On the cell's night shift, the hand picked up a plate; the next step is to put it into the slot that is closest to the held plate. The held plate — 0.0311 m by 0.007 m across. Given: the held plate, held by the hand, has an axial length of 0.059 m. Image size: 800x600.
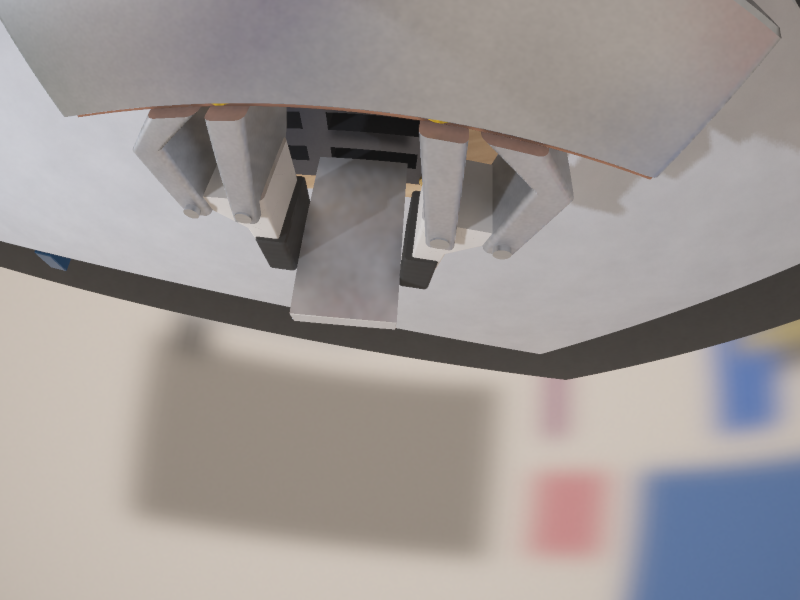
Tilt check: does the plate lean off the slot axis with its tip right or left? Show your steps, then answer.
Tip at (363, 165)
50 mm back along its center line: (346, 295)
If it were straight, that would be at (340, 294)
The difference has a component of 5.7 px right
At about 3.32 px/mm, that's 5.7 / 3.32 = 1.7 mm
Its rear end leans asin(1.7 / 50) = 2° that way, so its tip points left
Answer: Left

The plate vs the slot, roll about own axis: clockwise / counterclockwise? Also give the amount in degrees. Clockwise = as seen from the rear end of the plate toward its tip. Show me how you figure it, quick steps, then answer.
Across its tip, its midline runs from (321, 162) to (406, 169)
Matched to the slot, that would run from (321, 163) to (406, 168)
So it's rolled about 2° clockwise
Answer: Clockwise, 2°

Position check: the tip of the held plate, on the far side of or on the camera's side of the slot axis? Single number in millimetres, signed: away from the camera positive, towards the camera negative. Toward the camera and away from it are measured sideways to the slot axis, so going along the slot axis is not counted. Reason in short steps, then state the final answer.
Tip at (363, 165), slot at (373, 157)
Gap along the axis ≈ 7.4 mm
Pushed straight in, it lands at (366, 150)
Its miss has a component of 5.8 px towards the camera
Scale that way ≈ 1.73 px/mm
Offset = 5.8 / 1.73 = 3.4 mm
Answer: -3.4

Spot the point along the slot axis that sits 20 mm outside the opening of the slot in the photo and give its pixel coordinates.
(366, 199)

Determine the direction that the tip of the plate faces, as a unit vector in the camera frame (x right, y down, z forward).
[0.06, -0.94, 0.34]
